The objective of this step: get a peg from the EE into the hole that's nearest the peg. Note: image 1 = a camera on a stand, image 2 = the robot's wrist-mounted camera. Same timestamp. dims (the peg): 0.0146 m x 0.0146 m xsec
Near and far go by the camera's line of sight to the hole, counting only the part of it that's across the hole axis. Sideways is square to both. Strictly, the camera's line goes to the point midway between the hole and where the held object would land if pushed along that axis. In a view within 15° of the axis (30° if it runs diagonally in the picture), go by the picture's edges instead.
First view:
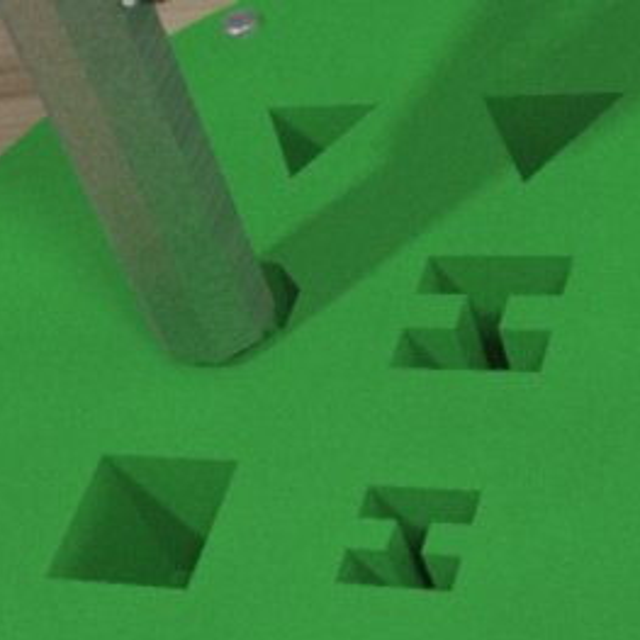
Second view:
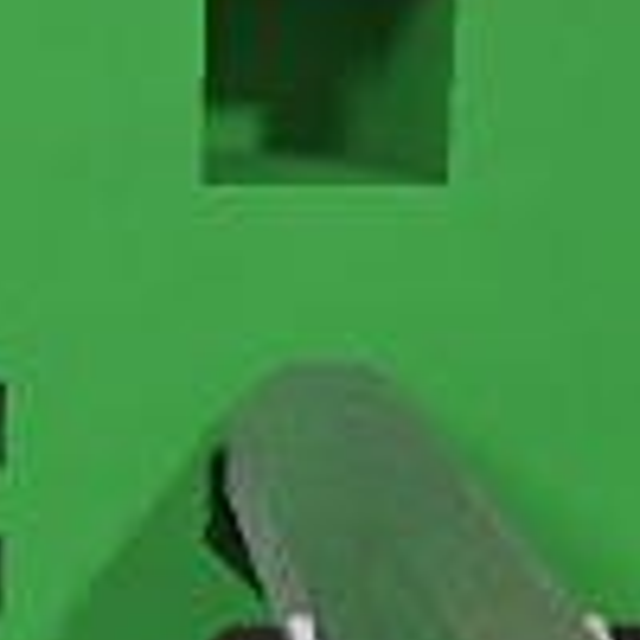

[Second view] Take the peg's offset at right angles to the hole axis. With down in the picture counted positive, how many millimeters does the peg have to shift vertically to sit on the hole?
4.4 mm
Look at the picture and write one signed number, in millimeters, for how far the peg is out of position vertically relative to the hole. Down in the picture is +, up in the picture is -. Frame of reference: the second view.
-4.4 mm
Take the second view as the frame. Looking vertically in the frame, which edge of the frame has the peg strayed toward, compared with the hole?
The top edge
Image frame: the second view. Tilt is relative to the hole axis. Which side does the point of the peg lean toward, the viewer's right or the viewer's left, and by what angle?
The viewer's right, 2°
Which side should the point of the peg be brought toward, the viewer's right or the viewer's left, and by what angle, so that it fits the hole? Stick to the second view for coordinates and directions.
The viewer's left, 2°
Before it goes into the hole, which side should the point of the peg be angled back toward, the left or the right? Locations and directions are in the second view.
It should be angled back toward the left.
